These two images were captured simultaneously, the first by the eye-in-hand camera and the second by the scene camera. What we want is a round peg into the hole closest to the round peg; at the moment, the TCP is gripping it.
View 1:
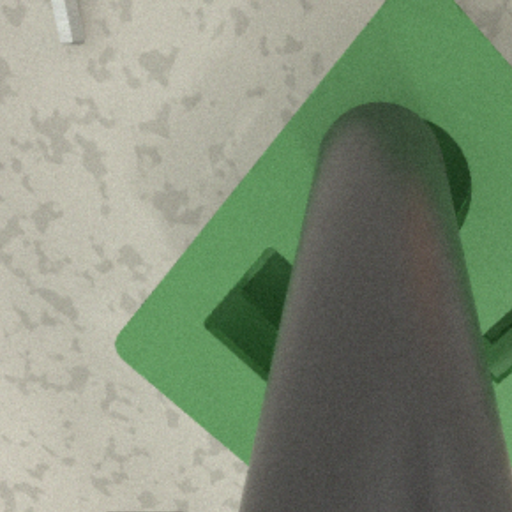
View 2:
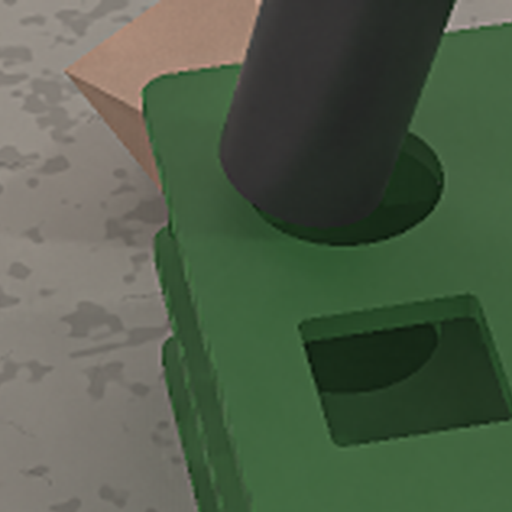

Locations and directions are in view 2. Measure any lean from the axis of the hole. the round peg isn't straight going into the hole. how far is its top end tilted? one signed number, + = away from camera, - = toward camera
-3.2°

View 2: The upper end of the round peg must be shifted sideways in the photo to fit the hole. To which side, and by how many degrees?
Left, 15.5°

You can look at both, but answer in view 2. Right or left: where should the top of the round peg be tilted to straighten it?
left

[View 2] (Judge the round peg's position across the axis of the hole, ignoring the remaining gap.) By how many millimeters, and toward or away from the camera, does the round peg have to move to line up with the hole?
0.8 mm away from the camera.

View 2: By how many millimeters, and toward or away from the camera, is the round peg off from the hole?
0.8 mm toward the camera.

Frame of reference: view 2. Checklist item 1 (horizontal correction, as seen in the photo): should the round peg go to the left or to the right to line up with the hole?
Right

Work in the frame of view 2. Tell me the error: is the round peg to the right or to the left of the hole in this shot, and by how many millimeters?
To the left, 7.0 millimeters

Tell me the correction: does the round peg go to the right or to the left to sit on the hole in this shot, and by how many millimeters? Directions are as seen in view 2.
To the right, 7.0 millimeters
